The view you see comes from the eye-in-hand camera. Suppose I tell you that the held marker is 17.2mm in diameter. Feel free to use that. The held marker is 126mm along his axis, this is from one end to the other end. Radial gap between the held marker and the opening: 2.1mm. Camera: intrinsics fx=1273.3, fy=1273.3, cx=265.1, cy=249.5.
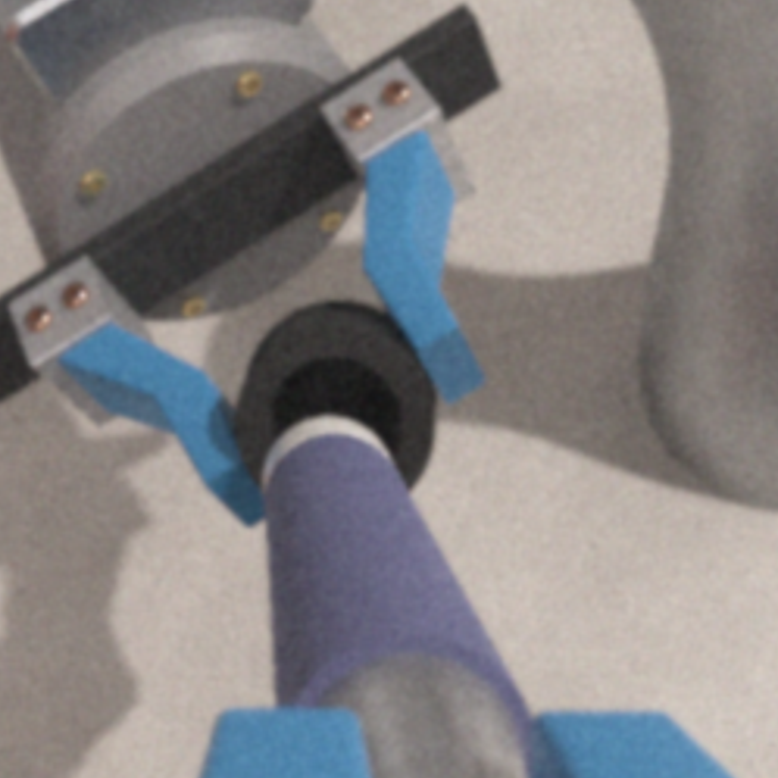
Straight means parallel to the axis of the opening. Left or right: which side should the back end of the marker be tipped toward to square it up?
Left
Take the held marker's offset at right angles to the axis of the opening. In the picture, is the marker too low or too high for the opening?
It's too low in the picture.
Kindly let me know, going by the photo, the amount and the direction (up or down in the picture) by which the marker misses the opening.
Down, 2.1 mm
